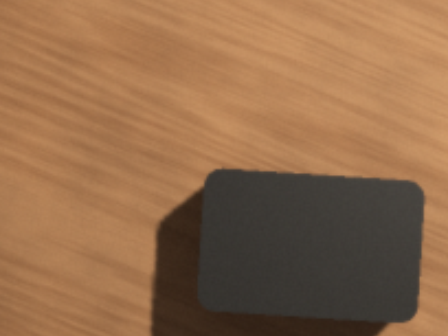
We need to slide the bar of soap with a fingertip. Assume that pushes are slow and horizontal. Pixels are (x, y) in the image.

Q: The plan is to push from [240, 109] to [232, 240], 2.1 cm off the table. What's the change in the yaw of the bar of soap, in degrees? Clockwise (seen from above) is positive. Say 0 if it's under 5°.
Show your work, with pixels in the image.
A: In the image, it goes mostly down.
The center of mass is at [307, 246].
The push's line passes left of the center of mass.
Pushing down, left of the center of mass, turns it counterclockwise.
Answer: -36
